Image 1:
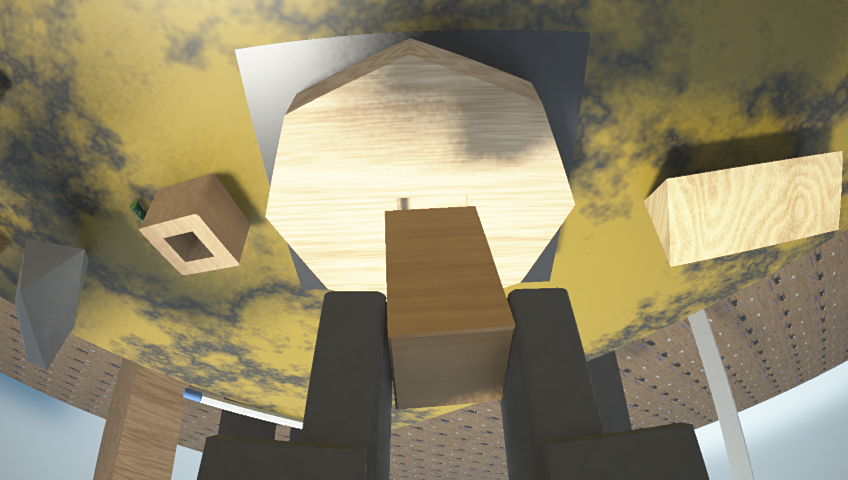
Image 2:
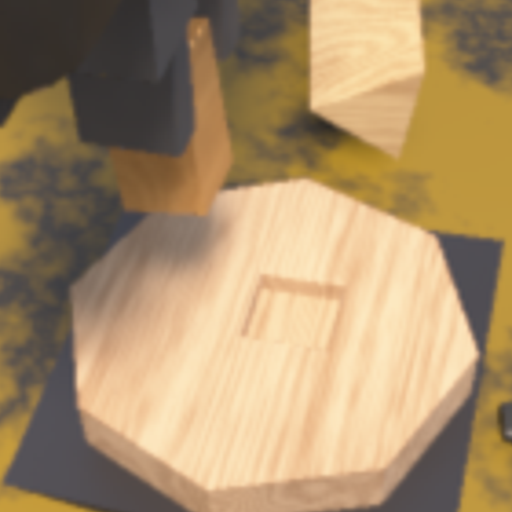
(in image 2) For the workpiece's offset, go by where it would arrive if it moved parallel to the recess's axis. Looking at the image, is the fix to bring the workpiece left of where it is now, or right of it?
The fix is to bring it right.
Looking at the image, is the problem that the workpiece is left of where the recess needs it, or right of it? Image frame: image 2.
It's left of it.
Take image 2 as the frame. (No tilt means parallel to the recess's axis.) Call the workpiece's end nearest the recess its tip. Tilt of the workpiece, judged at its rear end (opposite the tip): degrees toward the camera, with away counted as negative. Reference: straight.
-7°
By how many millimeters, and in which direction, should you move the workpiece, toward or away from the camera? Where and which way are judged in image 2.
5.7 mm toward the camera
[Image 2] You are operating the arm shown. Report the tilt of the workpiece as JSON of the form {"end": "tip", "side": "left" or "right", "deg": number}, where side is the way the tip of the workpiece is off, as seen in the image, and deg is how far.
{"end": "tip", "side": "right", "deg": 6}
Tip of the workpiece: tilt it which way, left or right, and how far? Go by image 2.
6° to the left
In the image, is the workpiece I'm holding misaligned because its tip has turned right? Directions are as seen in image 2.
Yes
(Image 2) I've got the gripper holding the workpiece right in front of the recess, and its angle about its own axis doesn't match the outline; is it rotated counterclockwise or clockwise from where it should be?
It's rotated 2° clockwise from where it should be.
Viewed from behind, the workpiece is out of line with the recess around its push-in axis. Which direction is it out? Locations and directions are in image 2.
Clockwise
